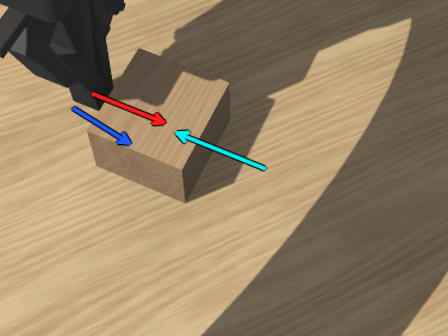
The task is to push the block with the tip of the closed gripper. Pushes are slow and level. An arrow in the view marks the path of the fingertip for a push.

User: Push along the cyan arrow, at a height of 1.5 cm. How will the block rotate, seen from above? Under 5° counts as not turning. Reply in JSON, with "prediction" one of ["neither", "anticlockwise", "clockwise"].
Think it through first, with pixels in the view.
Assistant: The push goes from (264, 168) to (177, 133).
In the view, it goes mostly left.
The center of mass is at (161, 125).
The push's line passes through the center of mass.
Pushing left, through the center of mass, slides it with almost no turn.
Answer: {"prediction": "neither"}
